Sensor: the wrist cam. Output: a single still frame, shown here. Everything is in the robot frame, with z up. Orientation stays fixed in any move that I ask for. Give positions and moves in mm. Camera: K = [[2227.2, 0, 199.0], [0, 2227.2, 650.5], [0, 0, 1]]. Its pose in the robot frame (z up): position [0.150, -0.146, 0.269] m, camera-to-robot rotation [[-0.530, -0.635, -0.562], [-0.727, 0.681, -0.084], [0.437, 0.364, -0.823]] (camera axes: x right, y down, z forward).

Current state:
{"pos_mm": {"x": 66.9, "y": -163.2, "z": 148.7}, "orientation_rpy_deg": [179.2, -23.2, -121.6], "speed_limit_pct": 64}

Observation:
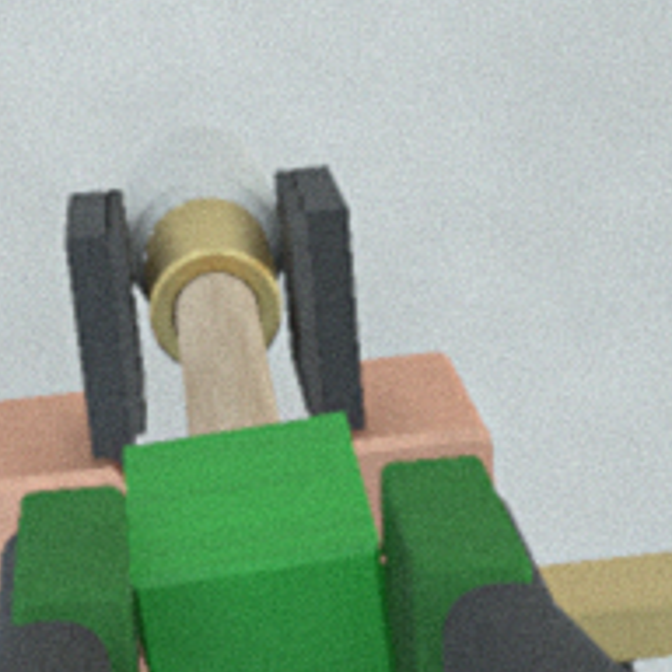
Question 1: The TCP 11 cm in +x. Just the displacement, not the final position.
{"x": 110.0, "y": 0.0, "z": 0.0}
